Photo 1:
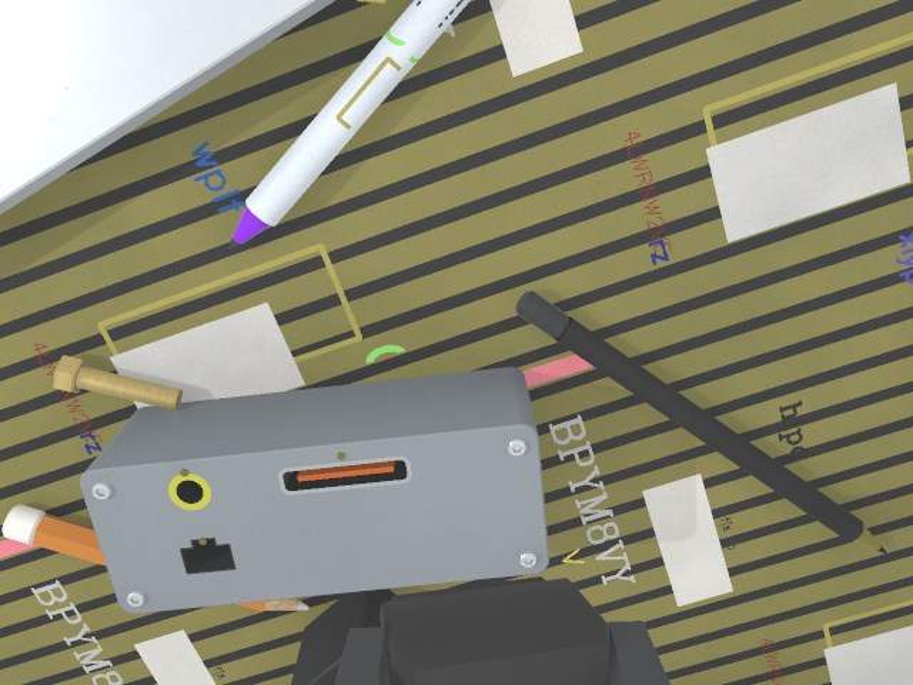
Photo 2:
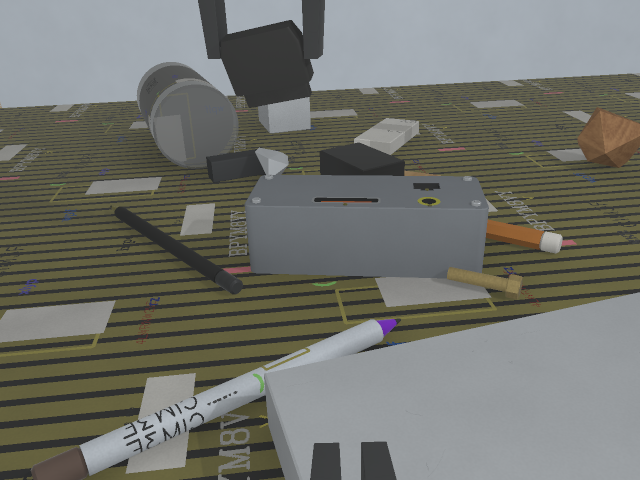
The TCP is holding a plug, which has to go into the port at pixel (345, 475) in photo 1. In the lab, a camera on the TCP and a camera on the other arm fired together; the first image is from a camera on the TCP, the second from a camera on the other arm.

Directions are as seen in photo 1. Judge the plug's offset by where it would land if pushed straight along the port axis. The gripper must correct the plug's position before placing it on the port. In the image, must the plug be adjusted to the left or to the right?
To the left

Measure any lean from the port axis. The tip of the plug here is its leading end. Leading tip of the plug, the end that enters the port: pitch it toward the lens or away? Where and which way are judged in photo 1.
Toward the lens

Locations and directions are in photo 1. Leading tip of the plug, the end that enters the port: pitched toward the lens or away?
Away

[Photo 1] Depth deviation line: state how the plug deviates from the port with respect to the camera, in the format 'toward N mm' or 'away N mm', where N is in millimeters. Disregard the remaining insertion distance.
toward 4.0 mm

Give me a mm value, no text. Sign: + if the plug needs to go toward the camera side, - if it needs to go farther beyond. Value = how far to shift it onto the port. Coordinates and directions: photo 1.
-4.0

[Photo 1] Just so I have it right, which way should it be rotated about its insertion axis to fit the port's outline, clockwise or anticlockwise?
Anticlockwise

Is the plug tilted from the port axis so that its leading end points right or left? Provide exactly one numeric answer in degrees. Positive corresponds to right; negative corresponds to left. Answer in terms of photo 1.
-9

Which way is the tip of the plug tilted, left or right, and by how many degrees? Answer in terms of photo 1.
Left, 9 degrees

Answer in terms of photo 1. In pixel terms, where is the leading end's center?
(469, 597)

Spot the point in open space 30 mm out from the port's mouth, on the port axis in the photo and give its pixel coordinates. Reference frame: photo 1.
(327, 548)

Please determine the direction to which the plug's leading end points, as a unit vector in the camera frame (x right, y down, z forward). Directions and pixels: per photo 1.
[-0.19, -0.09, 0.98]

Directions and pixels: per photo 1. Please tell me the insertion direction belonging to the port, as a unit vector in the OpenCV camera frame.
[-0.01, -0.36, 0.93]

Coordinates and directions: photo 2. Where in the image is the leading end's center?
(280, 100)

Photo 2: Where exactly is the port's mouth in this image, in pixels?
(346, 200)

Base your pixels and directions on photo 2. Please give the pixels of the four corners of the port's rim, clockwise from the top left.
(314, 197), (378, 198), (378, 202), (313, 201)

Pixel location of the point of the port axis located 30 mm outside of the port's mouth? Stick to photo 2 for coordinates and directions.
(345, 138)

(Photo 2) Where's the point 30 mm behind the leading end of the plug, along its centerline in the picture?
(257, 35)

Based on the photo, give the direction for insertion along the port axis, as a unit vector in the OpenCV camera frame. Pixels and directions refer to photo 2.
[0.03, 0.90, 0.44]

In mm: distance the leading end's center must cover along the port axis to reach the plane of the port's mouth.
46.7 mm

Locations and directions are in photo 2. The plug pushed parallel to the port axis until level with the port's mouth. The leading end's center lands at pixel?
(285, 197)

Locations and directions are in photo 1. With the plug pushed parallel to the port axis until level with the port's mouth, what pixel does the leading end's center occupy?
(465, 472)
